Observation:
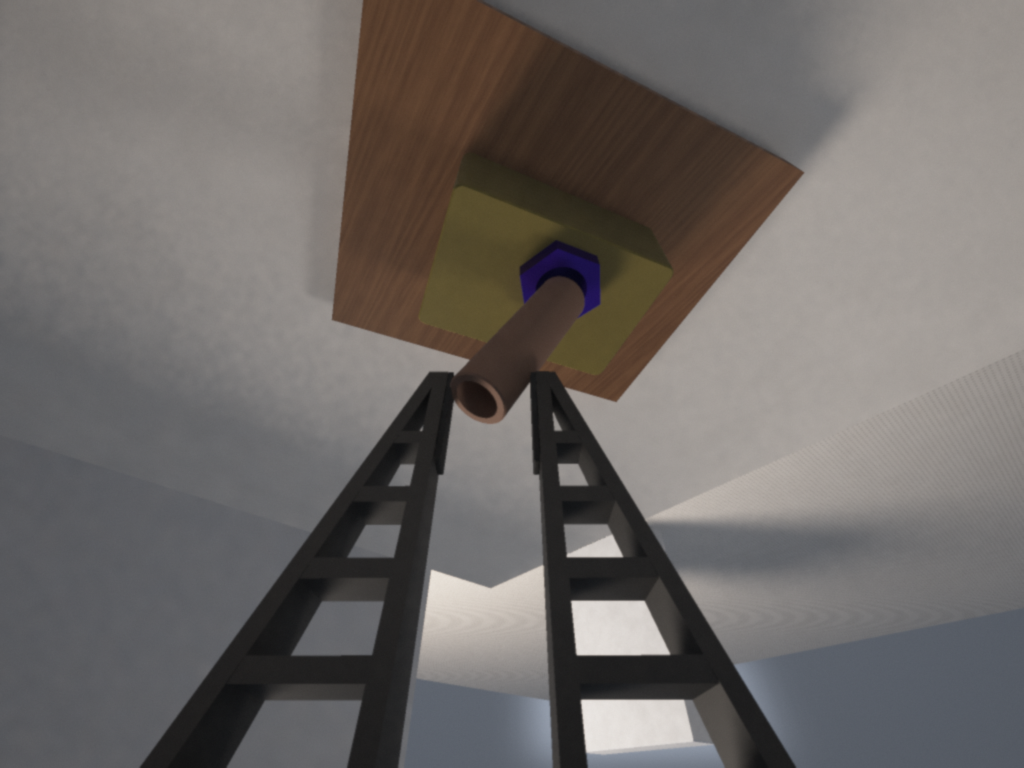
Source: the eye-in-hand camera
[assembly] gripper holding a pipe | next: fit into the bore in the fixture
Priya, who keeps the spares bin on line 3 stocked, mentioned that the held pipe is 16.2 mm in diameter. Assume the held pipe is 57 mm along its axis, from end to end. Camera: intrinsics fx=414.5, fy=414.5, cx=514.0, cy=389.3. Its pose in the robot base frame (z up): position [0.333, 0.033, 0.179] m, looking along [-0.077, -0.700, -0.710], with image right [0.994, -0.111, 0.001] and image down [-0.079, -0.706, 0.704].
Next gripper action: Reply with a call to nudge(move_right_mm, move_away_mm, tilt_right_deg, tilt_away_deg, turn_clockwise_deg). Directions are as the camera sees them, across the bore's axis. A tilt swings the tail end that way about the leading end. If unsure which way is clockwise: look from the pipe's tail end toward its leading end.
nudge(0.2, -1.0, 25, 10, 0)
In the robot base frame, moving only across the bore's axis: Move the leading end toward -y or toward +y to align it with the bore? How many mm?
+y, 1.0 mm
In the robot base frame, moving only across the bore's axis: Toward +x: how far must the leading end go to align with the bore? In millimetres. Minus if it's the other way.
+0.1
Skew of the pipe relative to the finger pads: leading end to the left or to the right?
Right
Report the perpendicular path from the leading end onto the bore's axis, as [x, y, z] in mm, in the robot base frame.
[0.1, 1.0, 0.0]
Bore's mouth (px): [561, 290]
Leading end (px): [561, 299]
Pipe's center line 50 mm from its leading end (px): [490, 383]
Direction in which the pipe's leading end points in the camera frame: [0.45, -0.59, 0.68]
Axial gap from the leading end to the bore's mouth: 3.8 mm
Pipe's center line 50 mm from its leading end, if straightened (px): [577, 406]
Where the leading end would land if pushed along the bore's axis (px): [561, 293]
